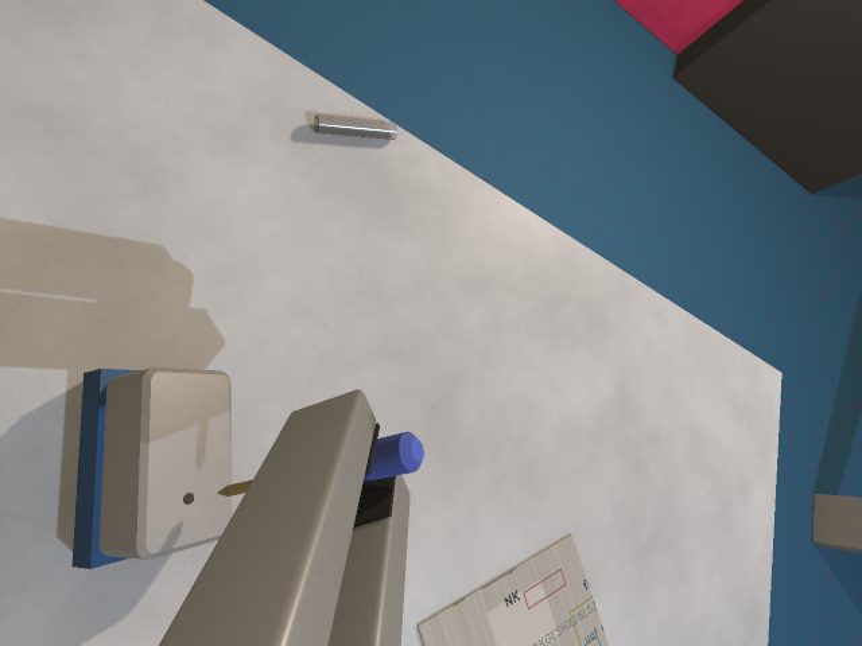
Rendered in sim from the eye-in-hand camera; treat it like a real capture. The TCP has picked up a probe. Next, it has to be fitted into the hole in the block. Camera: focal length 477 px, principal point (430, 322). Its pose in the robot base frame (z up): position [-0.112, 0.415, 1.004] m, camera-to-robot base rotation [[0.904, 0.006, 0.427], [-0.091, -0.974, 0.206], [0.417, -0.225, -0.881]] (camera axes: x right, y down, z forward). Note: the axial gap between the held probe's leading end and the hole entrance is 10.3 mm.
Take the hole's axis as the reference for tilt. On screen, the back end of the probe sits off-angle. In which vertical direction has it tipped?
Up
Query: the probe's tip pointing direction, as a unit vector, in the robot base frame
[-0.57, -0.12, -0.81]
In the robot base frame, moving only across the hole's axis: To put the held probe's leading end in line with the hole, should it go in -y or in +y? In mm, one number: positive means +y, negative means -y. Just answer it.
-1.1
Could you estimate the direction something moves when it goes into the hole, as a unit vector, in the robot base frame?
[-0.57, 0.00, -0.82]
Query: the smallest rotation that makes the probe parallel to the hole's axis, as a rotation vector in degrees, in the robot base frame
[6, 0, -4]
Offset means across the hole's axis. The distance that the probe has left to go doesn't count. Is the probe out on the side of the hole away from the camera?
Yes
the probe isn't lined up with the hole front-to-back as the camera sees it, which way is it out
back, away from the camera
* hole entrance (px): (188, 498)
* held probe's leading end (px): (217, 493)
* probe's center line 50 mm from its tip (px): (345, 465)
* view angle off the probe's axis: 36°
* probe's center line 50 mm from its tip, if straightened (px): (347, 490)
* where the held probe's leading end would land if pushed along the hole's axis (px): (196, 493)
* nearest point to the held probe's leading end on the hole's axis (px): (210, 498)
